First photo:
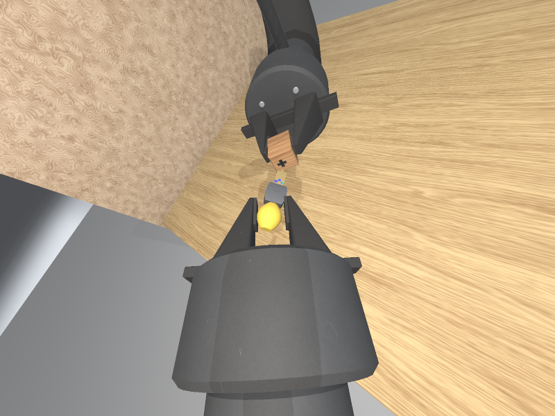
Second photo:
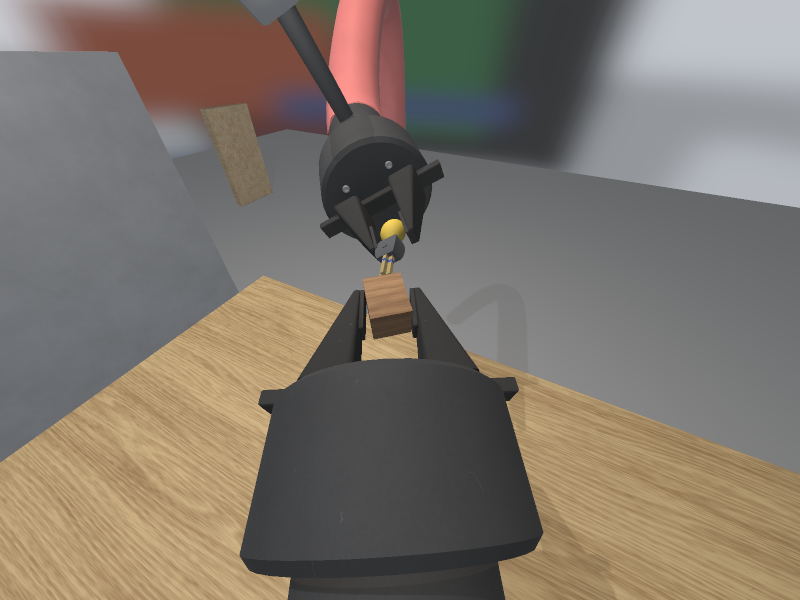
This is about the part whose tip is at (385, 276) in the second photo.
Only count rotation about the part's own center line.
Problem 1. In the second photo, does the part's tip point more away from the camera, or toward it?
toward

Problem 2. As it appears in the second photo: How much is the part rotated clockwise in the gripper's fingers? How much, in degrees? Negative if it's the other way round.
-10
